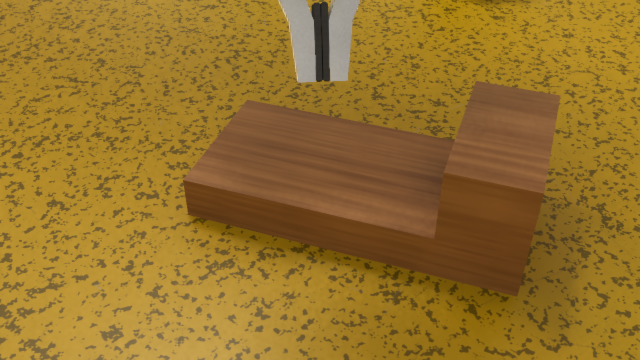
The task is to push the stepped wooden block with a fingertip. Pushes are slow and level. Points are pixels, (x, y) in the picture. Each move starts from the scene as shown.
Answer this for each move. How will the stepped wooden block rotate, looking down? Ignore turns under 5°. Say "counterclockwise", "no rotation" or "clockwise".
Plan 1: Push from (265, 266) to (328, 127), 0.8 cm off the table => clockwise
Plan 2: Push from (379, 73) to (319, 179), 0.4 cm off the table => counterclockwise
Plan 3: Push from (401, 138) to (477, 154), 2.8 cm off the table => no rotation
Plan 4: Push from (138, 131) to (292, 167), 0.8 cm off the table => no rotation
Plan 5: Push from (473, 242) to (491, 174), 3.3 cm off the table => counterclockwise
